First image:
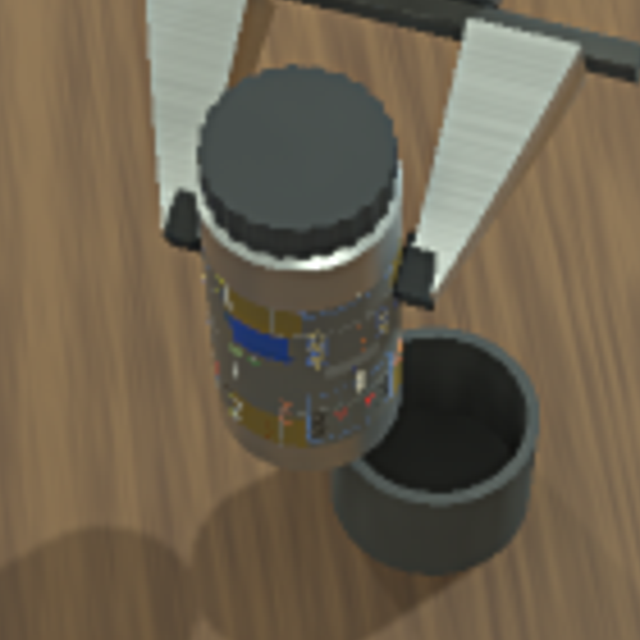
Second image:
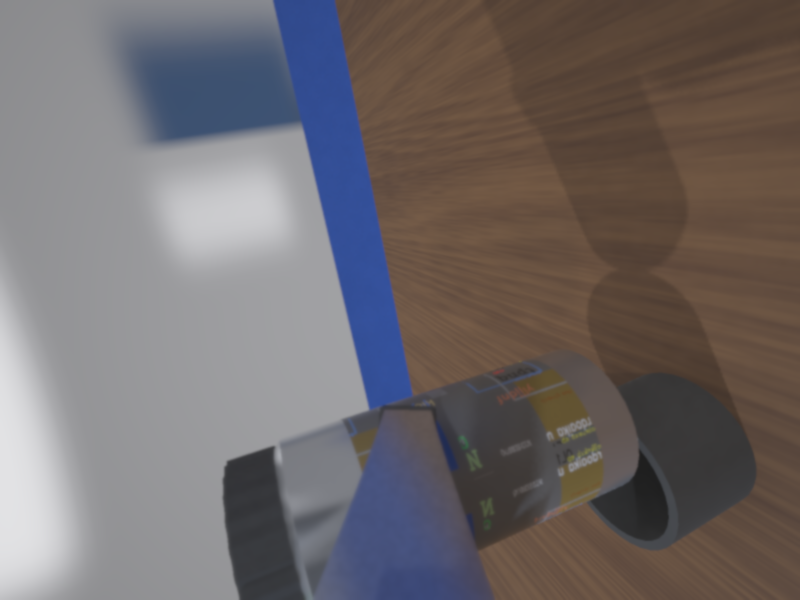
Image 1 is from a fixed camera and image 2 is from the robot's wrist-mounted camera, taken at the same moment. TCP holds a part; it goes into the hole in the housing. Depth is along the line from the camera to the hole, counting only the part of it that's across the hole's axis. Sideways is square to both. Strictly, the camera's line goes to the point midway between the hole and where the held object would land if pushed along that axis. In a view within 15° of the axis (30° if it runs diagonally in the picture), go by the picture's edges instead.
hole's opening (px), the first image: [436, 413]
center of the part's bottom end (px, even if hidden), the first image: [309, 394]
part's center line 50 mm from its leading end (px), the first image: [304, 288]
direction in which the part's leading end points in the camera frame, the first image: [-0.05, 0.49, 0.87]
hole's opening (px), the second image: [609, 474]
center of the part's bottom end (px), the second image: [585, 414]
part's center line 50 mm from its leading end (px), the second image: [448, 466]
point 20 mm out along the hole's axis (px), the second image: [566, 497]
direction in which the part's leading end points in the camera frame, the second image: [0.93, -0.24, 0.28]
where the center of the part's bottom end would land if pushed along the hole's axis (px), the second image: [612, 401]
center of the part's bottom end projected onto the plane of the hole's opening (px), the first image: [309, 419]
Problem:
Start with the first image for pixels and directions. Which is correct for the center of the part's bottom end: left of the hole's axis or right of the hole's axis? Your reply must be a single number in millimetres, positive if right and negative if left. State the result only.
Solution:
-31.8
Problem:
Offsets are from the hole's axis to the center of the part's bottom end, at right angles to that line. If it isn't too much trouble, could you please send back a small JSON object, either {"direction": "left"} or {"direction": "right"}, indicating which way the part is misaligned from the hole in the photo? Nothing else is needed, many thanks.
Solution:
{"direction": "left"}
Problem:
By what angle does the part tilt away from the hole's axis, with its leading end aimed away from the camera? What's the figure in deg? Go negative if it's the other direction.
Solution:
+3
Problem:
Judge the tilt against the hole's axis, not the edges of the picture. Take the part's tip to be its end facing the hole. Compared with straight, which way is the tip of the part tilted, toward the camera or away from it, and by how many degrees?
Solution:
Away from the camera, 3°
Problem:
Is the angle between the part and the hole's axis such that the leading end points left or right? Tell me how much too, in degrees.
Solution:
right, 1 degree
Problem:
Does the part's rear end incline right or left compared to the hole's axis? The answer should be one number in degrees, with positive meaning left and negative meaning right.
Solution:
+1
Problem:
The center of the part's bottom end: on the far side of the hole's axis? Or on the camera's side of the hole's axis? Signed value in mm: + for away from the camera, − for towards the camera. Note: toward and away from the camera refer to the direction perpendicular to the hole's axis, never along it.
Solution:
-3.2
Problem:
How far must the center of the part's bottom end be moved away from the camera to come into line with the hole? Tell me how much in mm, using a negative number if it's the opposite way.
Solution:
+3.2
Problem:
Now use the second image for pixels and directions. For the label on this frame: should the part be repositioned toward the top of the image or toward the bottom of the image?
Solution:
Bottom
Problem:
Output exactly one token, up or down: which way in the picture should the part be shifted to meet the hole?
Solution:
down
